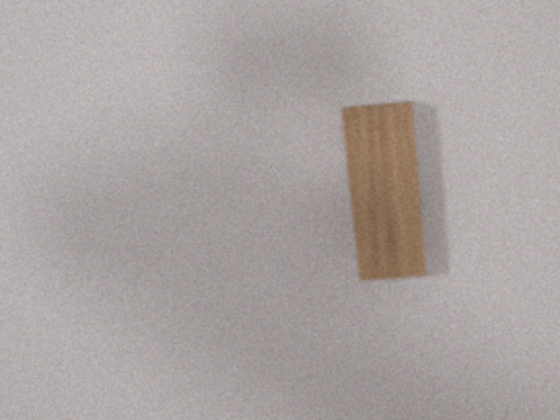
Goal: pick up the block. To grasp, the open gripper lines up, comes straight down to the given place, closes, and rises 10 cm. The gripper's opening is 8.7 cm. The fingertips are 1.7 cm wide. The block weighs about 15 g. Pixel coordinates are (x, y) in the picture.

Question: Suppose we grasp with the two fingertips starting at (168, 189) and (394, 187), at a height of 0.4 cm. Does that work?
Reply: No.
